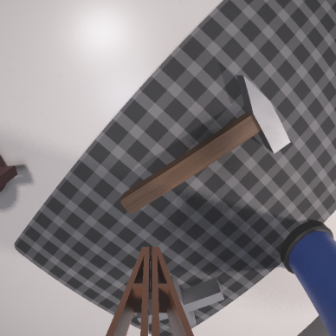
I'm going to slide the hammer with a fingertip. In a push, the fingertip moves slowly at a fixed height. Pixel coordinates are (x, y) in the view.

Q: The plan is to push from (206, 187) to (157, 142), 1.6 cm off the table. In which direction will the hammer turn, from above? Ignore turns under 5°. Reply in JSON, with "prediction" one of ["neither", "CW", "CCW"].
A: {"prediction": "CW"}
